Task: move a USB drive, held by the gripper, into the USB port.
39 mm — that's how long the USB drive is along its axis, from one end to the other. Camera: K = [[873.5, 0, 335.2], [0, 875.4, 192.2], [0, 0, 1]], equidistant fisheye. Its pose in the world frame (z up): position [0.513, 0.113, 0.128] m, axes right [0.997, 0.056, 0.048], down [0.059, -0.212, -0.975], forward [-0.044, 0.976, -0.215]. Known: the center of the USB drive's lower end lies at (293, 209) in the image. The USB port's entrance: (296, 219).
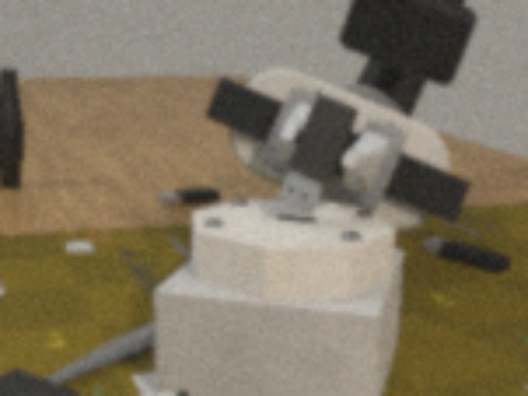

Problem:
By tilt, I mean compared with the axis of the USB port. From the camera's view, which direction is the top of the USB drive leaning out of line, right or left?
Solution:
Right

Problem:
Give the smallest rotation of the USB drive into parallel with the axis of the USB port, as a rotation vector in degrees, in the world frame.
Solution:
[9, -20, 0]

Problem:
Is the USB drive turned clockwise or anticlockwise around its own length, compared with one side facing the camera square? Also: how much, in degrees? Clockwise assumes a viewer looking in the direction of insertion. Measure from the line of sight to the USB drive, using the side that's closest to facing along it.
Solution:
Unclear from this view: probably between 29° clockwise and 16° anticlockwise. A closer look or another angle would help.

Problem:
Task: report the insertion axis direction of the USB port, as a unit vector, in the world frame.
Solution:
[0.00, 0.00, -1.00]

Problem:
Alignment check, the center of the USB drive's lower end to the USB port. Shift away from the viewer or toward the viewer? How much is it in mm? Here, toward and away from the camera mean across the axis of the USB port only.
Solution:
Can't tell exactly from this view: somewhere between 1.0 mm toward and 20.0 mm away. A closer look or another angle would help.

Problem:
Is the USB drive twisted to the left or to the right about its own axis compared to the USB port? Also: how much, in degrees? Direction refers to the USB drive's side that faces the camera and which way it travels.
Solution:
Unclear from this view: probably between 16° left and 29° right. A closer look or another angle would help.

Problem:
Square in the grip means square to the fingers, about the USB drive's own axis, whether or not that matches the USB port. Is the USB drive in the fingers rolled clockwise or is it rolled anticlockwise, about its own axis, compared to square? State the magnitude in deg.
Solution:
Hard to tell from this view: somewhere between 39° clockwise and 7° anticlockwise. A closer look or another angle would help.

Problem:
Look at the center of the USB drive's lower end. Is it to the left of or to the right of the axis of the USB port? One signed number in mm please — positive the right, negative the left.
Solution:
-1.1

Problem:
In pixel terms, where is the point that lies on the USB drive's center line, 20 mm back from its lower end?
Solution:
(317, 153)

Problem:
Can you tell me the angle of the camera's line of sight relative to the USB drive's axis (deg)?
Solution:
84

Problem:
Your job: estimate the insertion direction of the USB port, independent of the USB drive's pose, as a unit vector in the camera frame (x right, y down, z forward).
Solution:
[-0.05, 0.98, 0.21]

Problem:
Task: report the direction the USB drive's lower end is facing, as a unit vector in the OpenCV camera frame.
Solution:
[-0.39, 0.92, 0.07]

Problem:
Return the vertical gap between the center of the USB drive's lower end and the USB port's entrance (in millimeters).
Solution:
4.8

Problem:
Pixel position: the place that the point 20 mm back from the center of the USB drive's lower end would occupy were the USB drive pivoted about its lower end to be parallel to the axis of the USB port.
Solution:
(296, 150)

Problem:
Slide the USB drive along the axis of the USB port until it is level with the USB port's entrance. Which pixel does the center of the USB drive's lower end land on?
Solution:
(293, 223)
